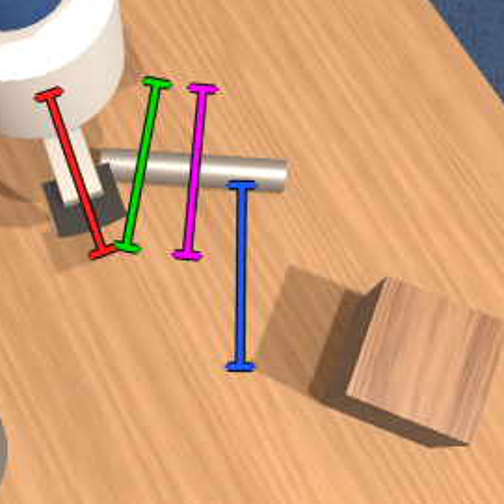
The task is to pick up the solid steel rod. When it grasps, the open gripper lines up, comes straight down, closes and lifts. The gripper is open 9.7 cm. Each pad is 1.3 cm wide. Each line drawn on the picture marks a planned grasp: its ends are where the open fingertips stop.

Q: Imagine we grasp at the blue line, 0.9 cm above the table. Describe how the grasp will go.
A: A finger hits the solid steel rod on the way in.
